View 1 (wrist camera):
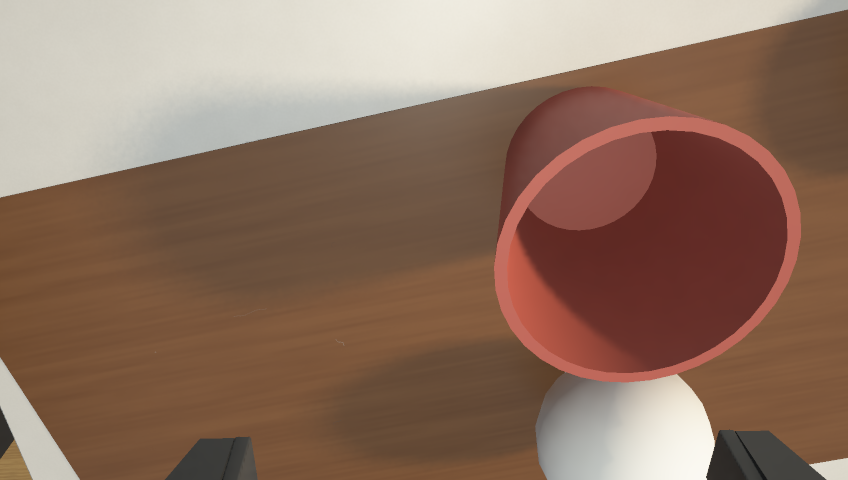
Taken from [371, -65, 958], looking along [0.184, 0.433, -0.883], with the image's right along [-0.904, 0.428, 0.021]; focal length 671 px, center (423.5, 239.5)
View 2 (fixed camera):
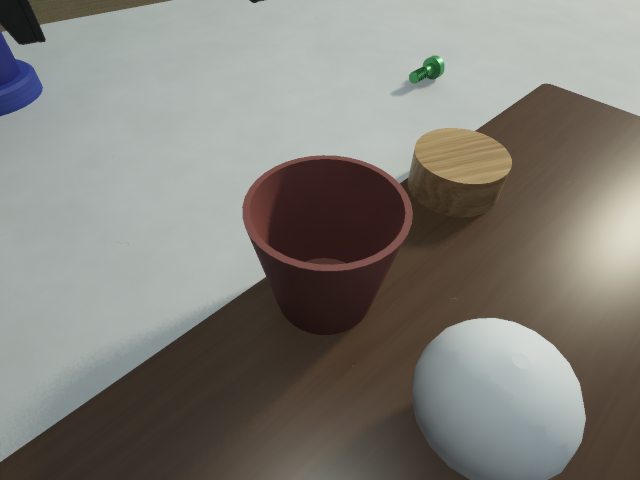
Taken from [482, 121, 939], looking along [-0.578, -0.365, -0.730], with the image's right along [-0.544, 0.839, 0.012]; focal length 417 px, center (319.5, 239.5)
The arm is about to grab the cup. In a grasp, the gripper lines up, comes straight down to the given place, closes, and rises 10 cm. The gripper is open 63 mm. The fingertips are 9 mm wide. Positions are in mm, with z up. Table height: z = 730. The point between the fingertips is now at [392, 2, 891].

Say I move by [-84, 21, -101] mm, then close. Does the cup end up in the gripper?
No
